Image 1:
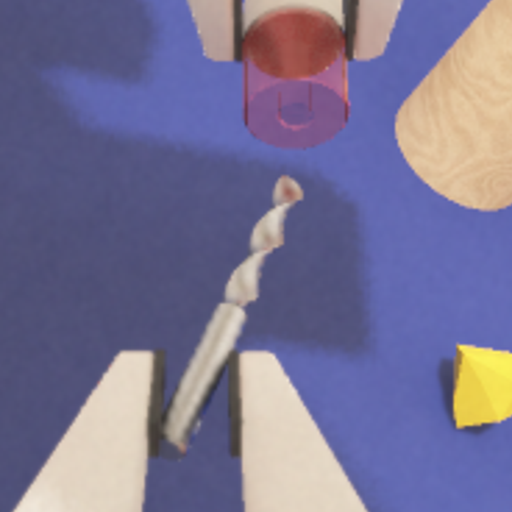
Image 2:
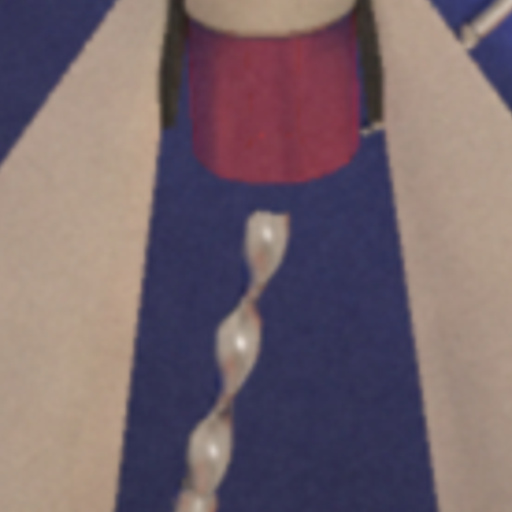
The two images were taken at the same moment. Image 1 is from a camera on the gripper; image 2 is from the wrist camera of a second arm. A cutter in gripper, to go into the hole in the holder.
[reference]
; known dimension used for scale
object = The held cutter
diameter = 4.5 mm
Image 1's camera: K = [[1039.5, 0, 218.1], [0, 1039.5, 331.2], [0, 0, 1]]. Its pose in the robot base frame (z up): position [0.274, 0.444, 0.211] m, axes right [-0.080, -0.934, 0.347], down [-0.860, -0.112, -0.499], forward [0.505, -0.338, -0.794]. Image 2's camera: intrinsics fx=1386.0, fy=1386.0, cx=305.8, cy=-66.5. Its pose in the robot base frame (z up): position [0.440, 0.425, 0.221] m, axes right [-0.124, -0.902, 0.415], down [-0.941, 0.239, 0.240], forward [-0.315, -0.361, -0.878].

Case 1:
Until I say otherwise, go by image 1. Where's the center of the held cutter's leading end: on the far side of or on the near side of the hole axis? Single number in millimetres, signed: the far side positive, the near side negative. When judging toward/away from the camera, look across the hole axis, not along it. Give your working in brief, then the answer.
Image 1: leading end at [291, 186], hole at [295, 116]
Image 2: leading end at [272, 211], hole at [276, 146]
Let g be the gap along the axis, d the offset away from image 1's camera, and s the offset to the right in image 1
s ≈ -0.9 mm
In image 1 it looks 10.2 mm out along the axis: 0.74 g + 0.67 d = 10.2
In image 2 it looks 6.5 mm out along the axis: 0.89 g - 0.45 d + 0.02 s = 6.5
Solving: g = 9.6 mm, d = 4.6 mm
=> 4.6
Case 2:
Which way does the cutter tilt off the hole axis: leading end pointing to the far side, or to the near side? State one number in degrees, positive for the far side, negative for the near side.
17
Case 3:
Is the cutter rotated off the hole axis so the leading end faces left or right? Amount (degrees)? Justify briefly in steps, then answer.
Leading end at [291, 186]
50 mm back along its center line: [176, 430]
If it were straight, that would be at [299, 504]
The difference has a component of 116.4 px left
At about 8.3 px/mm, that's 116.4 / 8.3 = 14.0 mm
Its rear end leans asin(14.0 / 50) = 16° that way, so its leading end points right
=> Right, 16°
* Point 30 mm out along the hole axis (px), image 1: [300, 284]
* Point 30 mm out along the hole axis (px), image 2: [286, 409]
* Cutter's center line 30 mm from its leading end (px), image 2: [197, 492]
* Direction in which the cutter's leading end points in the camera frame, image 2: [0.26, -0.97, -0.03]
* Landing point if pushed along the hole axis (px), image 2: [268, 125]
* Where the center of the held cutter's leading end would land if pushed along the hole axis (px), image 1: [290, 137]
